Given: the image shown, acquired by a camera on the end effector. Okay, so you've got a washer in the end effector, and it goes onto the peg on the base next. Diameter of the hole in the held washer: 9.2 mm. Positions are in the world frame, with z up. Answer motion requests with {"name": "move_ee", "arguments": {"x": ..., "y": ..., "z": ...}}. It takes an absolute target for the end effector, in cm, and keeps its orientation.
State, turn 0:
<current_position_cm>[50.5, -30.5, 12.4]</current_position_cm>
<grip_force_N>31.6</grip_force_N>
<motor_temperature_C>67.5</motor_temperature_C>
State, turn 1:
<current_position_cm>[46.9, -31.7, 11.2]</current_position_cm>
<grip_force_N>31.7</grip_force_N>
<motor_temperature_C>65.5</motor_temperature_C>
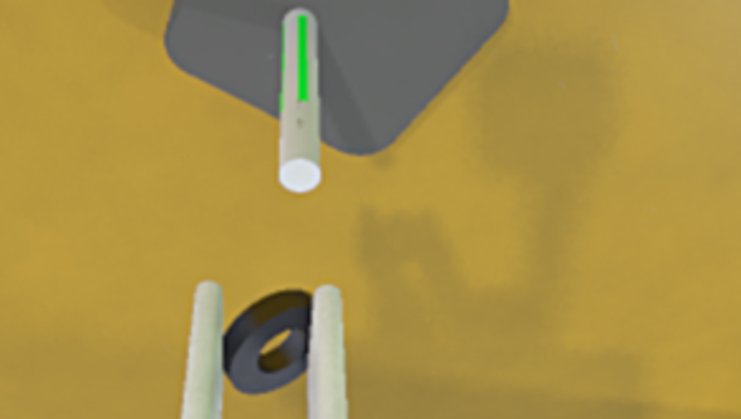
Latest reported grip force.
31.7 N
